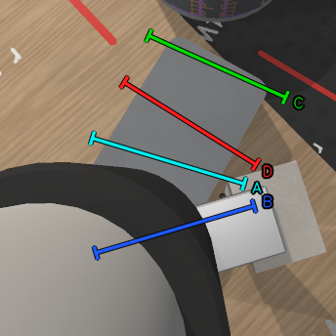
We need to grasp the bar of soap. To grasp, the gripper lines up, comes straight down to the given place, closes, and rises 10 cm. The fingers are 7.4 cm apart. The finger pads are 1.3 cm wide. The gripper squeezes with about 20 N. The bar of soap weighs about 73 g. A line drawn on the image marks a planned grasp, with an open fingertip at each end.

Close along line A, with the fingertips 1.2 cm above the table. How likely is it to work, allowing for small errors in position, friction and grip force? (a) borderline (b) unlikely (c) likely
c
